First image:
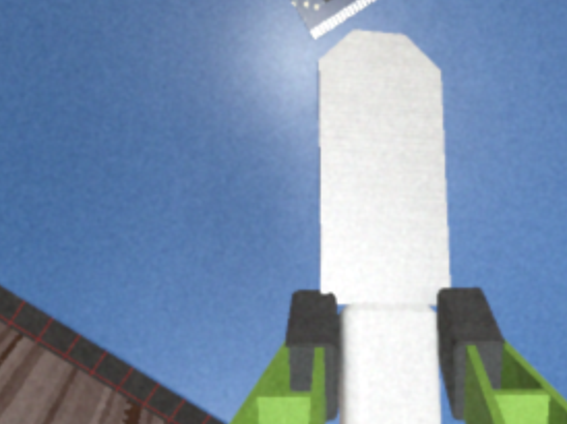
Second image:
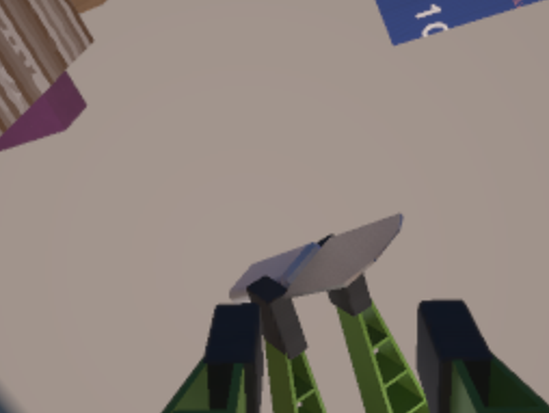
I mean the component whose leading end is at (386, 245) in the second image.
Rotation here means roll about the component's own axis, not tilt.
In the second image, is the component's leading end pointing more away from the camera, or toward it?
toward

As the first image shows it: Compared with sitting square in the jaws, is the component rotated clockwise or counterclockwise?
clockwise

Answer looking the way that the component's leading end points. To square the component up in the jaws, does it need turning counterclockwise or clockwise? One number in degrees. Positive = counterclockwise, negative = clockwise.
17

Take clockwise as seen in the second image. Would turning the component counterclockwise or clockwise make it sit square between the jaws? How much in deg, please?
clockwise, 17 degrees

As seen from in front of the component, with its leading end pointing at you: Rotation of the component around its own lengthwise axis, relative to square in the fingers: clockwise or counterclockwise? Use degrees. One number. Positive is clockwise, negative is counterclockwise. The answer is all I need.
-17
